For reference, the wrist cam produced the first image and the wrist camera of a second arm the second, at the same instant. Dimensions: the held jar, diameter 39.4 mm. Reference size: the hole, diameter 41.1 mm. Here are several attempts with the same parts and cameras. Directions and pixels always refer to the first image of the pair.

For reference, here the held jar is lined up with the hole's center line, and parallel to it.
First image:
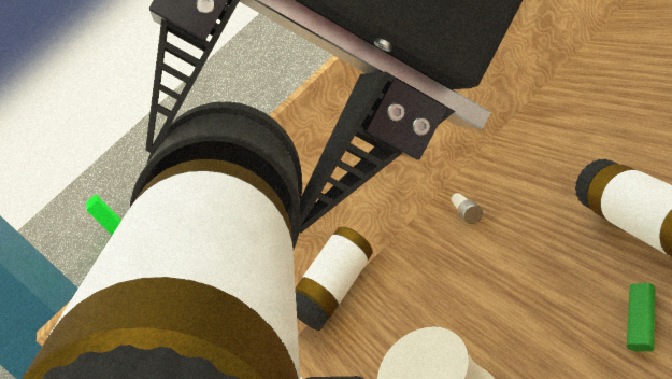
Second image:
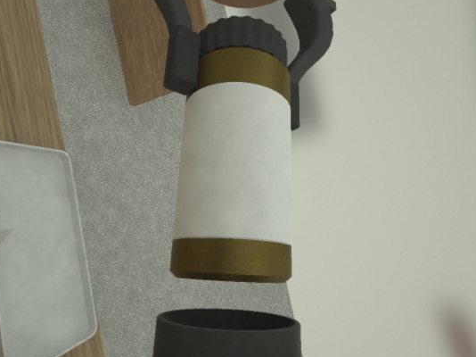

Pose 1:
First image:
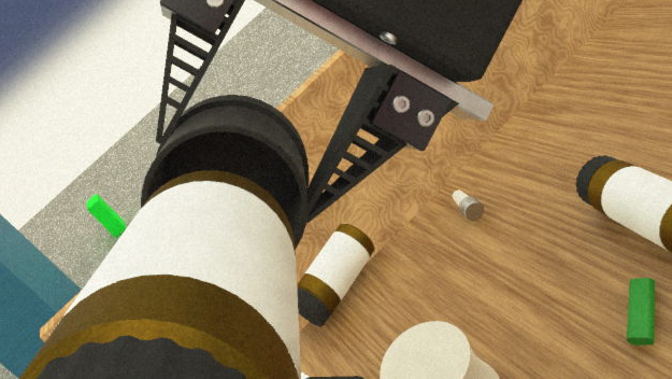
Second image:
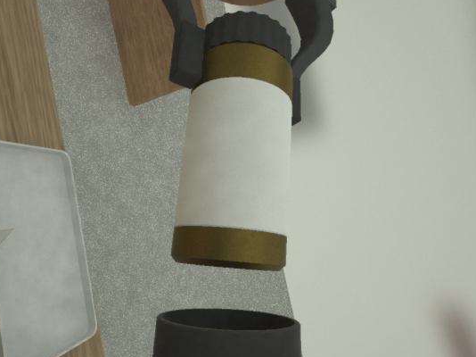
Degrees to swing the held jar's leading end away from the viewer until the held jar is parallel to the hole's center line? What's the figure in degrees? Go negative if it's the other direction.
-3

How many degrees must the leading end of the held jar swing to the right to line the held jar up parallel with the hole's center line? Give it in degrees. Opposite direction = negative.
-1

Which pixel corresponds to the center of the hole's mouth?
[223, 207]

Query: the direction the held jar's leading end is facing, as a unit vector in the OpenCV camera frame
[0.06, -0.12, 0.99]

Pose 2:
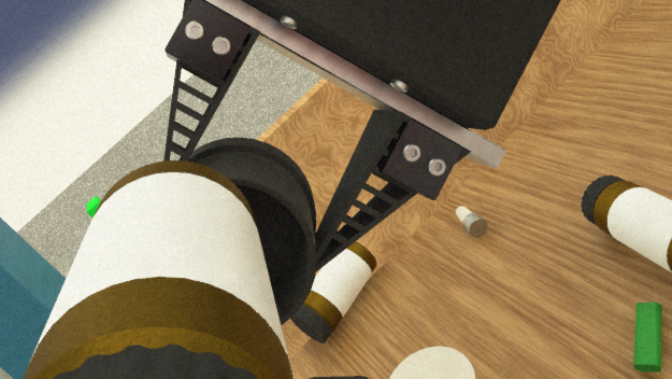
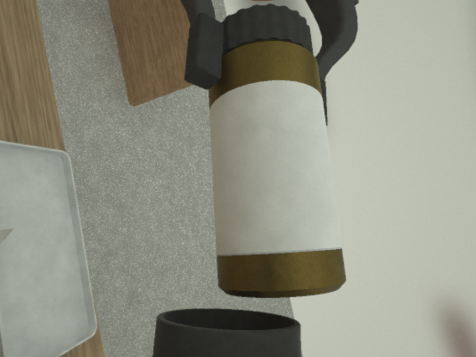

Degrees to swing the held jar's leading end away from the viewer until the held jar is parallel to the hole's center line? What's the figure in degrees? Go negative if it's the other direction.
-2

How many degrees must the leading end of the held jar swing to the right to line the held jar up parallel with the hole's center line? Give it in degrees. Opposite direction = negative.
7

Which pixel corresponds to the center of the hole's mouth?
[230, 261]

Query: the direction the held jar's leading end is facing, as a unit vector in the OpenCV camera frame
[-0.08, -0.17, 0.98]
